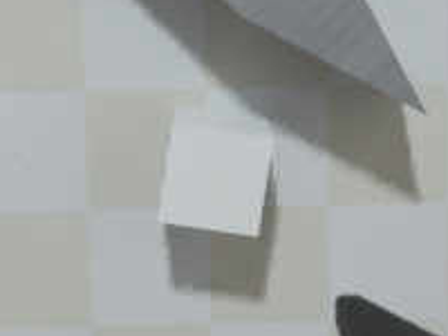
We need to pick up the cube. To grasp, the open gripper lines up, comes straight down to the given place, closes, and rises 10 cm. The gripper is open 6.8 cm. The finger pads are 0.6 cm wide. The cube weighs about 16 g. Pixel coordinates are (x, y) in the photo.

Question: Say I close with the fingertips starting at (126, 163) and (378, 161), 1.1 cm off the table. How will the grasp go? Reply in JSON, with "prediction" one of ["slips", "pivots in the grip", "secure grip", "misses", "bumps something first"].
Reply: {"prediction": "secure grip"}
